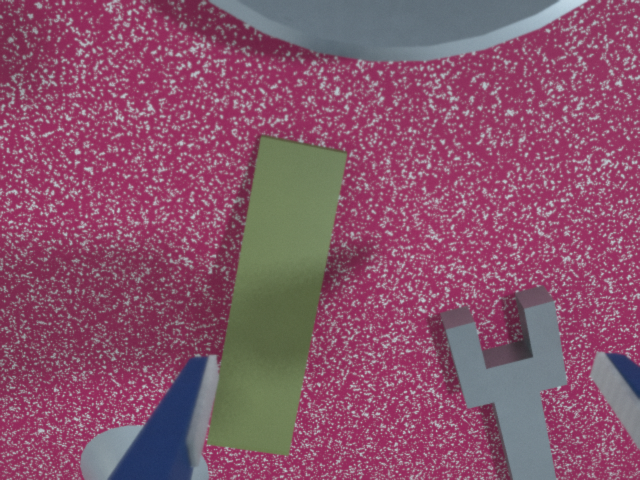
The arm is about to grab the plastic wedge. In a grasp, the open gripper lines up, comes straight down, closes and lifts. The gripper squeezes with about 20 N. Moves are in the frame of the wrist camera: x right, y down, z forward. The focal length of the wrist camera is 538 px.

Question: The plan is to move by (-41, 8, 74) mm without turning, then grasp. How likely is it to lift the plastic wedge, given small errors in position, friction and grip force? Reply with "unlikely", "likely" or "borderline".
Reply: borderline
